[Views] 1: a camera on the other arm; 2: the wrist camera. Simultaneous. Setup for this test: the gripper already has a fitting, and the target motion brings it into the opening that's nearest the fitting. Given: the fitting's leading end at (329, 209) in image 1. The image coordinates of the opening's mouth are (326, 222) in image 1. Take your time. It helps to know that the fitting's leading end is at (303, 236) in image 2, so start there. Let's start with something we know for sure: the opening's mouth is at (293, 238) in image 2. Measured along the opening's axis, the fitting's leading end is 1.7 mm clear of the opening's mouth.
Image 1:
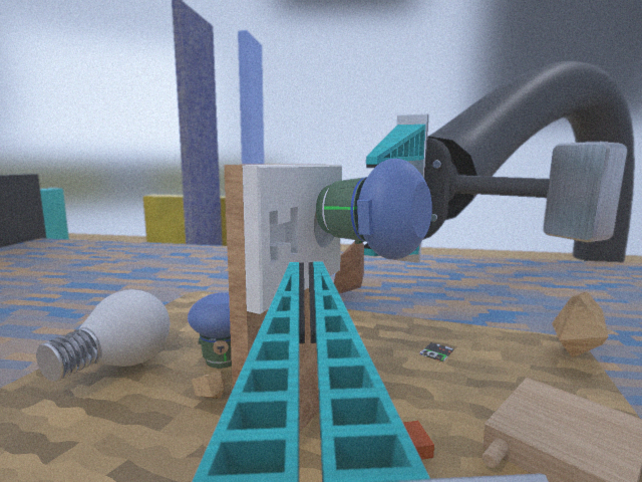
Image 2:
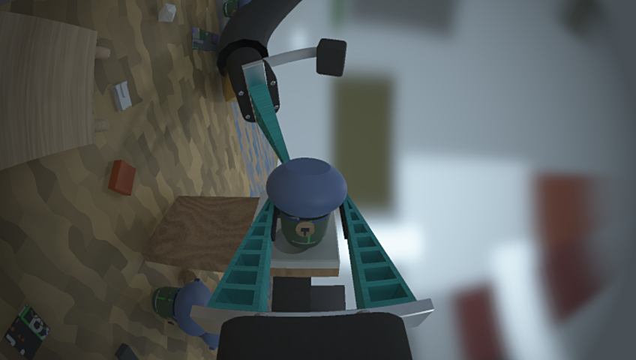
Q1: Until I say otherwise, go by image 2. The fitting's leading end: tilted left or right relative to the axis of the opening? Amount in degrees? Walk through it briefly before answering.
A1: Leading end at (303, 236)
50 mm back along its center line: (308, 165)
If it were straight, that would be at (300, 170)
The difference has a component of 7.8 px right
At about 1.84 px/mm, that's 7.8 / 1.84 = 4.2 mm
Its back end leans asin(4.2 / 50) = 5° that way, so its leading end points left
Answer: left, 5°
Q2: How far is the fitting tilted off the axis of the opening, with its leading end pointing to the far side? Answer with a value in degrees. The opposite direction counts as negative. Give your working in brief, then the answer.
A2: If it were straight, the fitting would be seen about 44° from end-on
It's seen about 50° from end-on
Its back end leans 50 - 44 = 6° to the far side, so its leading end points to the near side
Answer: -6
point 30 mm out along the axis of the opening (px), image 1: (380, 227)
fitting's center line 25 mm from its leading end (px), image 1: (372, 209)
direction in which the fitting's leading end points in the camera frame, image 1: [-0.82, -0.05, 0.57]
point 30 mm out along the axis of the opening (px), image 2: (290, 202)
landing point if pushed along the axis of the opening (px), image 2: (303, 238)
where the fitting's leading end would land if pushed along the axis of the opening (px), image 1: (326, 209)
